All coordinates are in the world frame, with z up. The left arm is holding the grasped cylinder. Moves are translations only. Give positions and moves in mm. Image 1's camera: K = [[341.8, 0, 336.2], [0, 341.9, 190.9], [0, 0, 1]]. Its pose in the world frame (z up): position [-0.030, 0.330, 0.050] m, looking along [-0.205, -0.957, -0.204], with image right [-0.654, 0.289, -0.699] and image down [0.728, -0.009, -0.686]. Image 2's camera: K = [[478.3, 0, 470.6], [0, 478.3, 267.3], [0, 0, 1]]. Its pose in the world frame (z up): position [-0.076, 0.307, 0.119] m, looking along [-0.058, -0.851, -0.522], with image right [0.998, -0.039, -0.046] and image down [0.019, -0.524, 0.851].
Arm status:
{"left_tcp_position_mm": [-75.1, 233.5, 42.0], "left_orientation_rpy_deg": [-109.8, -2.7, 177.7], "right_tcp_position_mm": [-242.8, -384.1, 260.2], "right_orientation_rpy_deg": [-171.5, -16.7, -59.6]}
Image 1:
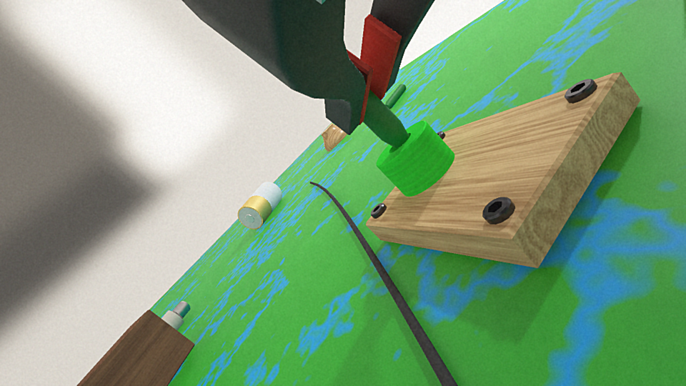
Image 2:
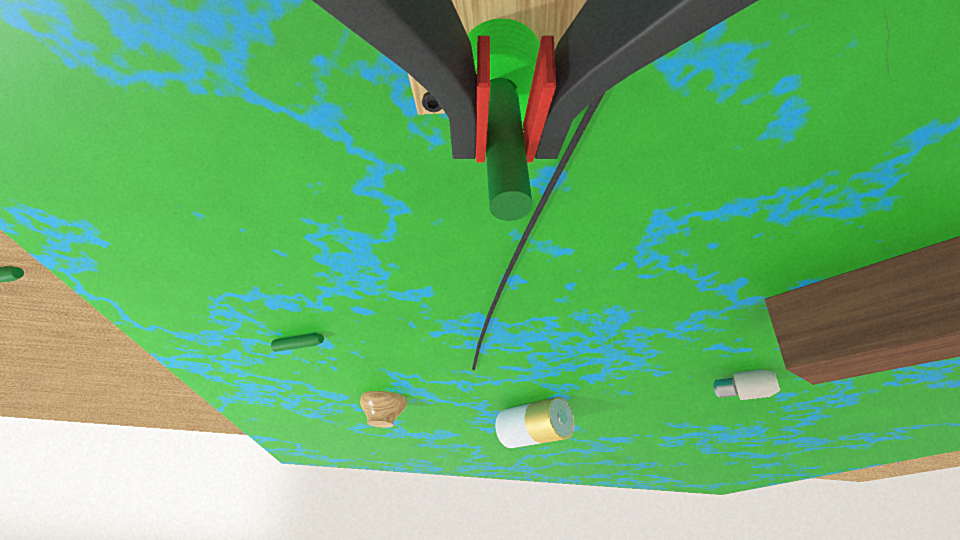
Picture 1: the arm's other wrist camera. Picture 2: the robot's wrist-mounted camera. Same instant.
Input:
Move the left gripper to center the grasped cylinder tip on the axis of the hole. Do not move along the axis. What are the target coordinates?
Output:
[-75.0, 231.7, 42.0]
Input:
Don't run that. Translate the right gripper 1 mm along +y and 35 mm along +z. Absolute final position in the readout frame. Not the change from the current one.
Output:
[-242.8, -383.1, 295.2]
